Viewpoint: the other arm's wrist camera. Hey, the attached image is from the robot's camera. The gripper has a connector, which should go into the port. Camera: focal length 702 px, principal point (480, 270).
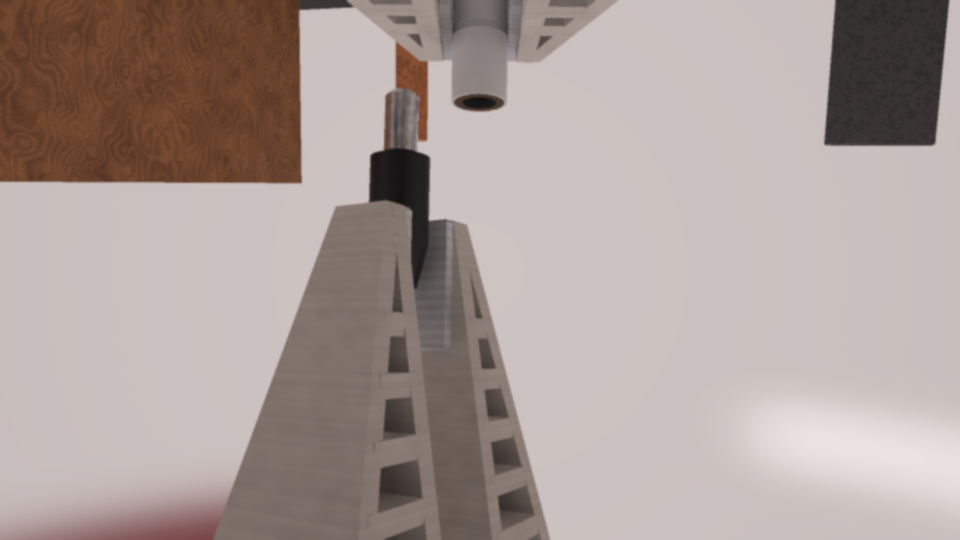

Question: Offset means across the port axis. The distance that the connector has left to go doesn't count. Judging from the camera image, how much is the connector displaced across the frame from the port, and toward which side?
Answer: 13.2 mm toward the left

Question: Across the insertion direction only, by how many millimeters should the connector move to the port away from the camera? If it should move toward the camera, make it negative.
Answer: +8.8 mm

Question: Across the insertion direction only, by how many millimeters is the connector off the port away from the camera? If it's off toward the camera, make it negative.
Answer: -8.8 mm
